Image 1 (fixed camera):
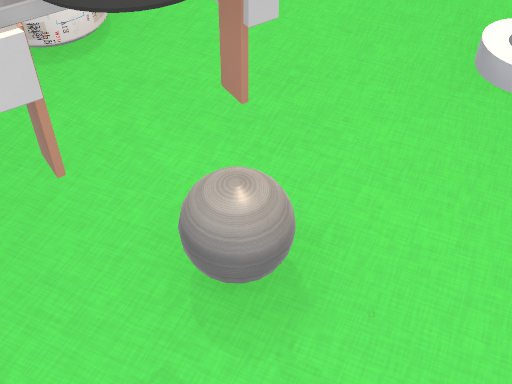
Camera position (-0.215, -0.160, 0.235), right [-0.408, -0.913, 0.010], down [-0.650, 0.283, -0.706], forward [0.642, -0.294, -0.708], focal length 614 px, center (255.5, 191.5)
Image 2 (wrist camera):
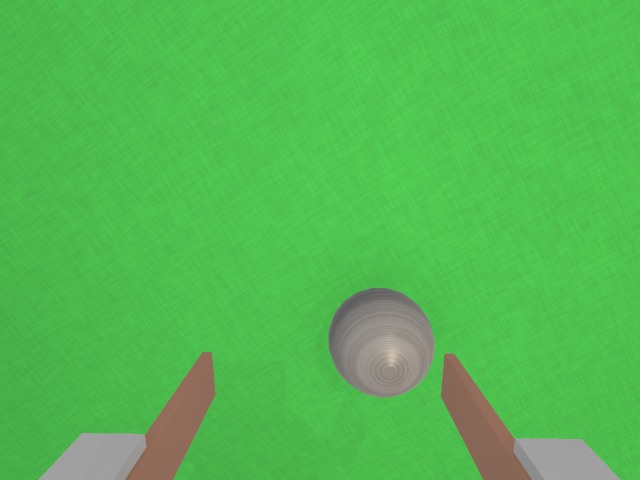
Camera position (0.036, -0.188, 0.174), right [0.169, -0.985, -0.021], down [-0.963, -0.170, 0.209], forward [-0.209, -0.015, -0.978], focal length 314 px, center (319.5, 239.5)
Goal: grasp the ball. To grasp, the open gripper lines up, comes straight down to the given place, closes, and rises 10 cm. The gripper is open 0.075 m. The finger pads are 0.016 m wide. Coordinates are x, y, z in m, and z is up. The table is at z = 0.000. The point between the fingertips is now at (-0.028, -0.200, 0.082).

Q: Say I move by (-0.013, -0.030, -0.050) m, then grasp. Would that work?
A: Yes

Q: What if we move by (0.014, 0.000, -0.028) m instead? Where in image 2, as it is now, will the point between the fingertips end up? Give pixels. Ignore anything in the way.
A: (333, 301)
